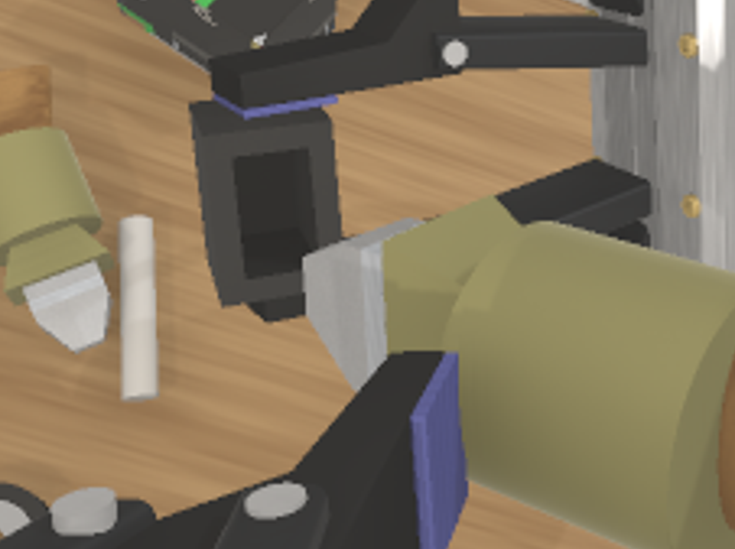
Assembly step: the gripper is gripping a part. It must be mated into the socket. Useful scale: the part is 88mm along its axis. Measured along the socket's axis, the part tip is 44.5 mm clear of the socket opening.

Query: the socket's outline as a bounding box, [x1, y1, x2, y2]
[231, 147, 320, 280]

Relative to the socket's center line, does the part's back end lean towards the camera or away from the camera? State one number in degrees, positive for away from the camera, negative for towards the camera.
14

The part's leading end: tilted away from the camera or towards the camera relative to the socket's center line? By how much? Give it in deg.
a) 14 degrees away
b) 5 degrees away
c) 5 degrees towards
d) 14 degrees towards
d

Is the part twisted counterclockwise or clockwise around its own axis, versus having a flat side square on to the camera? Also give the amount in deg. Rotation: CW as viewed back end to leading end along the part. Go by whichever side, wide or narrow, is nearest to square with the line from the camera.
35 degrees counterclockwise

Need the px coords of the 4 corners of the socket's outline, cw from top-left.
[231, 157], [308, 147], [320, 267], [245, 280]

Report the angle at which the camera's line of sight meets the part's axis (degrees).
46

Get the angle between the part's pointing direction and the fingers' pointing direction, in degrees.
59

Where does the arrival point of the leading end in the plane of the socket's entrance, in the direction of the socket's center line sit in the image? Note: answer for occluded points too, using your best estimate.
[270, 187]

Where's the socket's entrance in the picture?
[277, 213]

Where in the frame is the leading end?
[318, 280]

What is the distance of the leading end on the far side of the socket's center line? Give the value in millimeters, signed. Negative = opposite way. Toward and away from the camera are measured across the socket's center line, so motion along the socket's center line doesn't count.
-4.5

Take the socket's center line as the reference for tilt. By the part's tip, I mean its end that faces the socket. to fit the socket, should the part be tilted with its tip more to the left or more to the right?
right

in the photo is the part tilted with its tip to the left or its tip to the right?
left

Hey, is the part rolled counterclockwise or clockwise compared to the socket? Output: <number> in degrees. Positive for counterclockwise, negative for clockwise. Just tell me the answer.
0

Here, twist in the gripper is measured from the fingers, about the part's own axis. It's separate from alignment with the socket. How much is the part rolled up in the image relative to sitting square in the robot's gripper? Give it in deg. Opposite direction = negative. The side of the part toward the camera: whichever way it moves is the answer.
5
